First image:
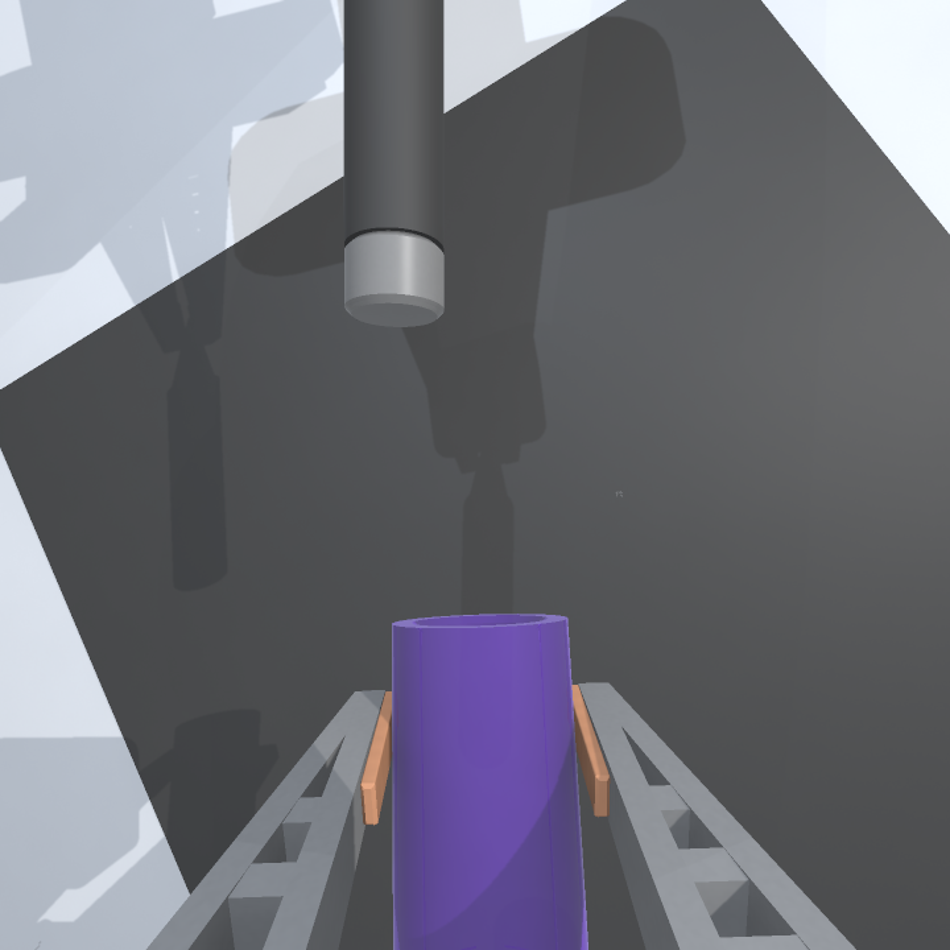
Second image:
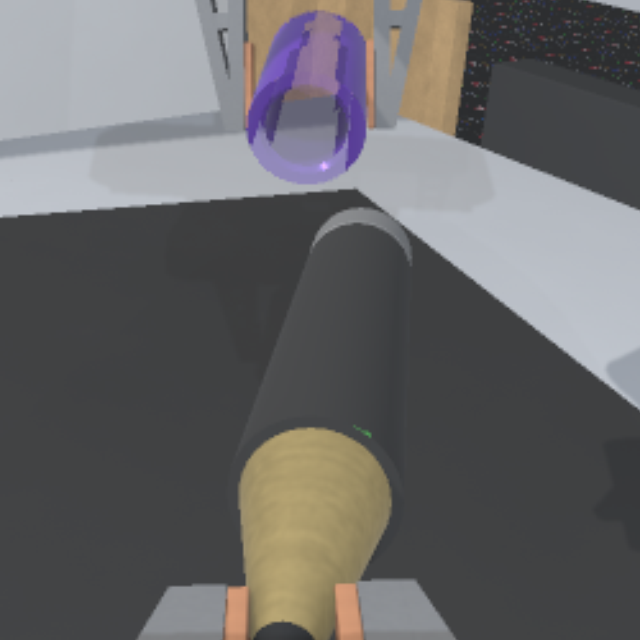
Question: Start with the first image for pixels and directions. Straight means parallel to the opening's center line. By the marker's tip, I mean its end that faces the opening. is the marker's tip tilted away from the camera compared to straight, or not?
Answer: yes
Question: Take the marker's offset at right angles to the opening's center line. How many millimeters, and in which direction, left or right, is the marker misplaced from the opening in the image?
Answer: 11 mm, left
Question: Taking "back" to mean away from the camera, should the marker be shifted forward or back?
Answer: forward
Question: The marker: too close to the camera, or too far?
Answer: Too far
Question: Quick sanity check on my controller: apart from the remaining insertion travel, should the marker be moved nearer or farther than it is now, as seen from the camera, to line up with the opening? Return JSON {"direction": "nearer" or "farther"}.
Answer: {"direction": "nearer"}
